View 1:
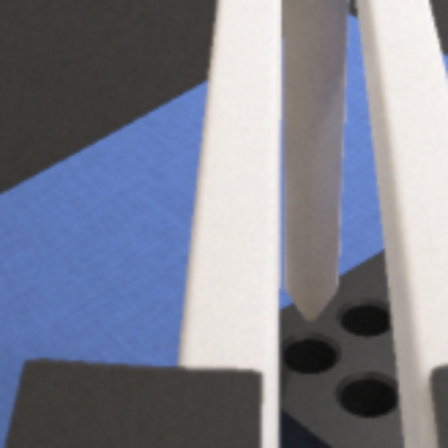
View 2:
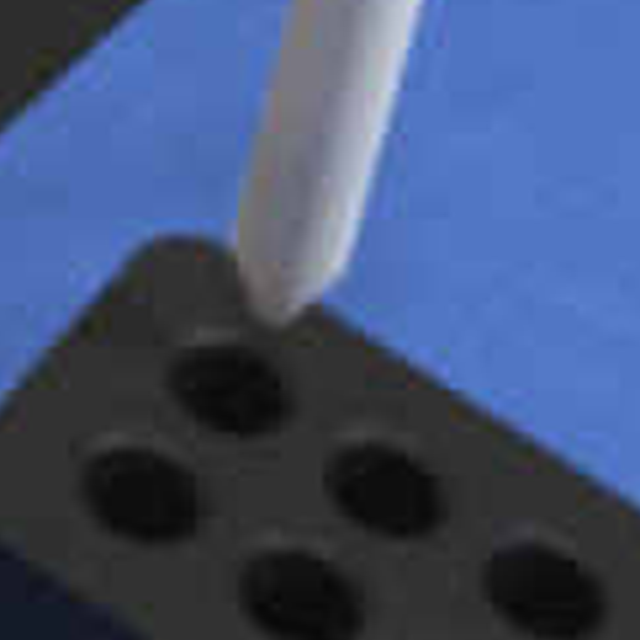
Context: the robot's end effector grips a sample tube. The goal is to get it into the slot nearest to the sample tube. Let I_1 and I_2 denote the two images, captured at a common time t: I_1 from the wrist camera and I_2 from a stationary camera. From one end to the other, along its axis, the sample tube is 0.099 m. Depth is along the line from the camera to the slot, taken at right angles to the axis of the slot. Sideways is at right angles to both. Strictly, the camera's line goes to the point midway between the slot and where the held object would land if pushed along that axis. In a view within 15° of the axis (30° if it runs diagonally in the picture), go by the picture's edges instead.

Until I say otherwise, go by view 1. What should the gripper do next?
Swing the sample tube's back end 7° away from the camera, pivoting on its tip. Move the sample tube 1 mm toward the camera. Then slide it straight in.
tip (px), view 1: (310, 316)
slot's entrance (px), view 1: (309, 352)
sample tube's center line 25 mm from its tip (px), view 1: (312, 221)
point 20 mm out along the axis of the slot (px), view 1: (310, 276)
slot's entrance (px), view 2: (231, 381)
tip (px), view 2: (271, 315)
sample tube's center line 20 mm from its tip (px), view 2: (311, 162)
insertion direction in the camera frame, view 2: [-0.20, 0.73, 0.66]
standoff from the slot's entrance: 9 mm
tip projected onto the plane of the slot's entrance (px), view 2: (242, 381)
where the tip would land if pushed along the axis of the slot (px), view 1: (309, 349)
